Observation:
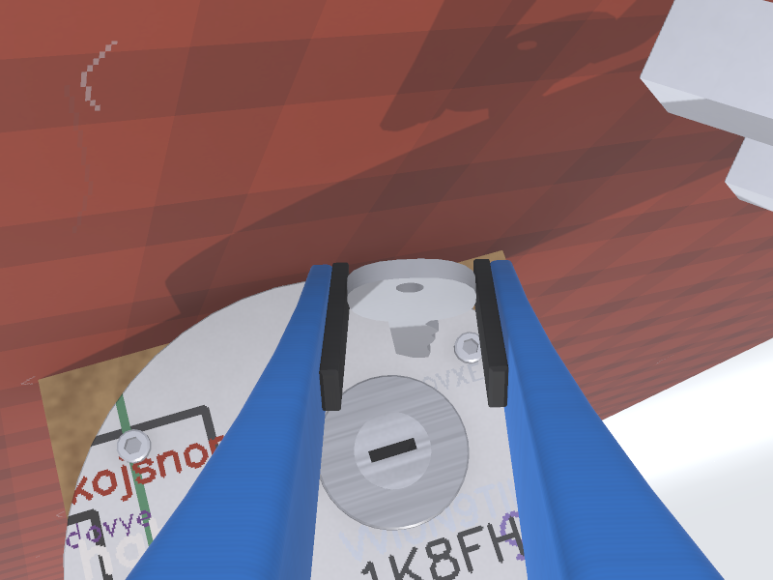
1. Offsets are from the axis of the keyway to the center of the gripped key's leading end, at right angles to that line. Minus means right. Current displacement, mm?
-4 mm
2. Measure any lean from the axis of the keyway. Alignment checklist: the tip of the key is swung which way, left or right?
right
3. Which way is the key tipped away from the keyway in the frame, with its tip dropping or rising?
dropping
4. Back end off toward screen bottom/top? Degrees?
Toward screen top, 2°
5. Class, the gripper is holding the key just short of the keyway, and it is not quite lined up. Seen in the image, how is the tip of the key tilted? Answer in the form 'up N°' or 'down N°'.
down 2°
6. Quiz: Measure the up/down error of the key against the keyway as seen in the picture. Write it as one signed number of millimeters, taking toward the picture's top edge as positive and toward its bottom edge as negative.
+16 mm
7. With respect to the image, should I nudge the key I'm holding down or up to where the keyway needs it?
down
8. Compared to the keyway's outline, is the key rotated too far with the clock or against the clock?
with
